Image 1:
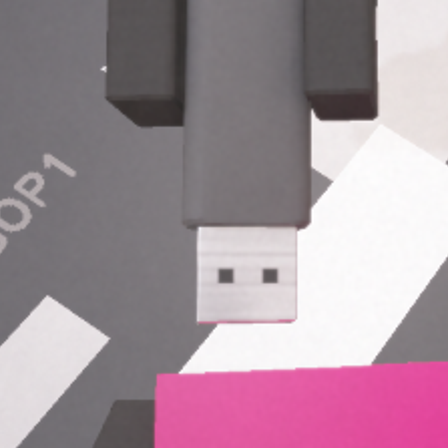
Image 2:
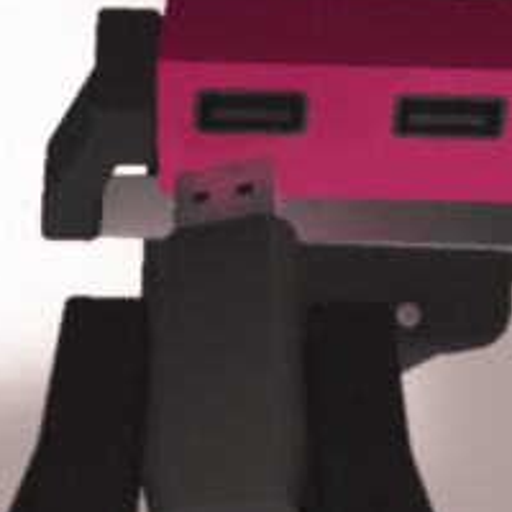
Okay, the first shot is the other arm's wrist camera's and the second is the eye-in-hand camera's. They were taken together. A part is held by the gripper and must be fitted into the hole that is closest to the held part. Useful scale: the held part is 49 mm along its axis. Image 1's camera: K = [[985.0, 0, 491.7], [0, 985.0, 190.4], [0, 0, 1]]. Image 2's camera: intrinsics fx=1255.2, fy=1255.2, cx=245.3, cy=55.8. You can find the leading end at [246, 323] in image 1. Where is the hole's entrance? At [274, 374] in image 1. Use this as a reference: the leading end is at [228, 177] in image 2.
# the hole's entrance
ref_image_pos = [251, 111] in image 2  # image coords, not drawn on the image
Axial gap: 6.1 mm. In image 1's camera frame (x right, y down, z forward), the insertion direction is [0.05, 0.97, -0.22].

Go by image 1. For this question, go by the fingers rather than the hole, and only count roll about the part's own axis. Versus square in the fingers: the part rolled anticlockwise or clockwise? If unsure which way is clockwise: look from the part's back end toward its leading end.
Anticlockwise
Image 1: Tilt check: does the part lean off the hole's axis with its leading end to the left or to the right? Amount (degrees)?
0°
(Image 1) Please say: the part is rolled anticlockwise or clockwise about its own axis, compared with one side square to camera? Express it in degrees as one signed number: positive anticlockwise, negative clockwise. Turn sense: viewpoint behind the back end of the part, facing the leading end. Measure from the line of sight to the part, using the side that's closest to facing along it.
4
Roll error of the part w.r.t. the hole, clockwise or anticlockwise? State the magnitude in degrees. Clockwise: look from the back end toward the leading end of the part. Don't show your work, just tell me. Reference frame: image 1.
15° anticlockwise
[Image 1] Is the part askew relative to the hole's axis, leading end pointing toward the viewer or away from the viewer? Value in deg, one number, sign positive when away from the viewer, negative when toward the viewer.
3
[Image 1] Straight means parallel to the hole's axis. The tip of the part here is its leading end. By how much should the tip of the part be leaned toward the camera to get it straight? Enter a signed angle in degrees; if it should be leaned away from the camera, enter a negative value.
3°
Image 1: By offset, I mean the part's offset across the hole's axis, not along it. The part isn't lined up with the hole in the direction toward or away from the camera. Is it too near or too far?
Too near
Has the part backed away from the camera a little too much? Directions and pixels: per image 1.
No
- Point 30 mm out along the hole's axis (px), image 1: [275, 149]
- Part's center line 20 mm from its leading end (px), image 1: [247, 165]
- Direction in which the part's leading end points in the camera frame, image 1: [0.03, 0.98, -0.17]
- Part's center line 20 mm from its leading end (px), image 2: [226, 294]
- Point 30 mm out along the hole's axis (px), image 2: [250, 272]
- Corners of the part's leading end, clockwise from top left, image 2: [174, 172], [272, 153], [281, 181], [184, 200]
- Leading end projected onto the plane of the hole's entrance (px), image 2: [228, 148]
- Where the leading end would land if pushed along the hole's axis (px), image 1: [245, 373]
